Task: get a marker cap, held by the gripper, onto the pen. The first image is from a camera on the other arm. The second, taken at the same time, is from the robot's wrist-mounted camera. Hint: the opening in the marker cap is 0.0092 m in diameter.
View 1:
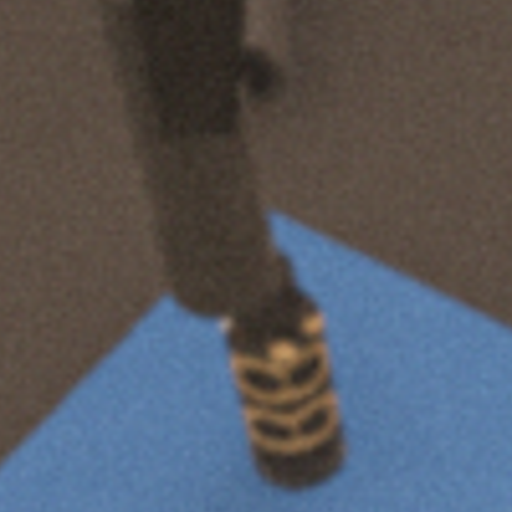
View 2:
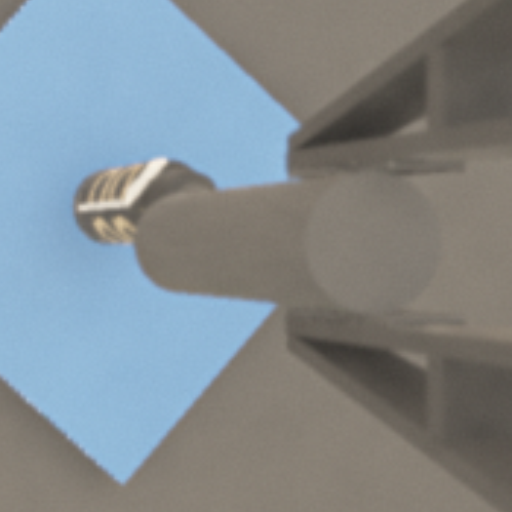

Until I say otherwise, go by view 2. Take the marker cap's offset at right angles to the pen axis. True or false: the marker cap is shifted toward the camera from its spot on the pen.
True
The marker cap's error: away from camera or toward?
Toward the camera.
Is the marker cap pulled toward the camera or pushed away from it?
pulled
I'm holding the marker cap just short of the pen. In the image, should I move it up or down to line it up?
up
